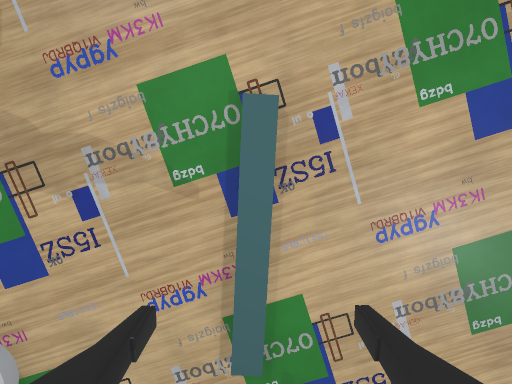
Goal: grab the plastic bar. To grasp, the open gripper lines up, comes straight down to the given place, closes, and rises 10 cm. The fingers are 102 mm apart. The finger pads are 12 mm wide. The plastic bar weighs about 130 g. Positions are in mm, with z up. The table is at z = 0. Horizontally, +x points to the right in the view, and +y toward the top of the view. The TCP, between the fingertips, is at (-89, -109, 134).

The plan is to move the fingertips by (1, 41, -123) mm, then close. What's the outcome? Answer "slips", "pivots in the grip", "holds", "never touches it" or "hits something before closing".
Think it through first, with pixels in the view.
Open fingertips: (202, 197) and (310, 197)
Their height above the table: 11 mm
Way in: clear.
The fingers overlap it by 6 mm from their tips.
Width at the pads: 32 mm
Once gripped, the pads press on it head-on.
Weight: about 130 g
Center of mass: (253, 242), 45 mm horizontally from the middle of where it's gripped
The pads can hold that.
Answer: holds

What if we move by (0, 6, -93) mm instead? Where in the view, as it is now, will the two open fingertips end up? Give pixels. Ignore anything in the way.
(195, 244) and (315, 244)

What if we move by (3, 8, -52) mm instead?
(187, 261) and (332, 260)
